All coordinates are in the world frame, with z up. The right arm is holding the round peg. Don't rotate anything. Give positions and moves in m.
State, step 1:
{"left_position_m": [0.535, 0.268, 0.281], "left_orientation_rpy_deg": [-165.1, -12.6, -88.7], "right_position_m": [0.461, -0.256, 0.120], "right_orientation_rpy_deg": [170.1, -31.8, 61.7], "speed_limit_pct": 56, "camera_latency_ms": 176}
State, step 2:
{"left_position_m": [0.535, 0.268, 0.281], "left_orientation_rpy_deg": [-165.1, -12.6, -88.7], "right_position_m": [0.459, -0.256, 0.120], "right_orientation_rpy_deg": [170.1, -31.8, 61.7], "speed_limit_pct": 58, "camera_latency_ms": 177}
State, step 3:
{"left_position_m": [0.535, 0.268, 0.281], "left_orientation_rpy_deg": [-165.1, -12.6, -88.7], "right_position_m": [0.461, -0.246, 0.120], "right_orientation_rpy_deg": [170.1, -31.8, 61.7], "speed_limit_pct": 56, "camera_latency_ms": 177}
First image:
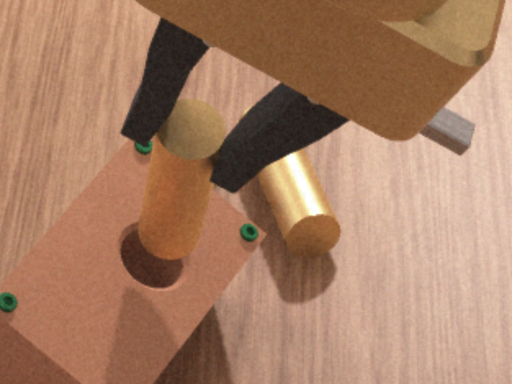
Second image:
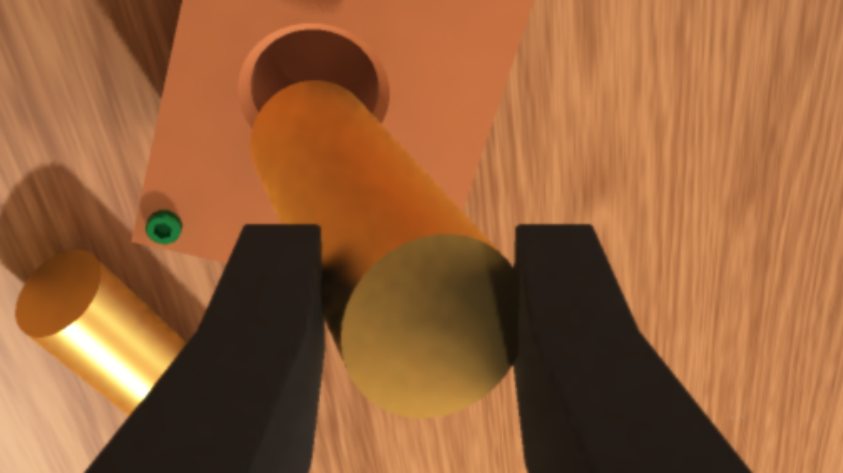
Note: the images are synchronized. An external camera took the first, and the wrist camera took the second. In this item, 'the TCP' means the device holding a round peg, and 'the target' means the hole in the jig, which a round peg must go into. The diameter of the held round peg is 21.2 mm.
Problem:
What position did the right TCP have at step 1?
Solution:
[0.461, -0.256, 0.120]

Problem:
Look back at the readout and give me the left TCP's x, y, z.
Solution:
[0.535, 0.268, 0.281]
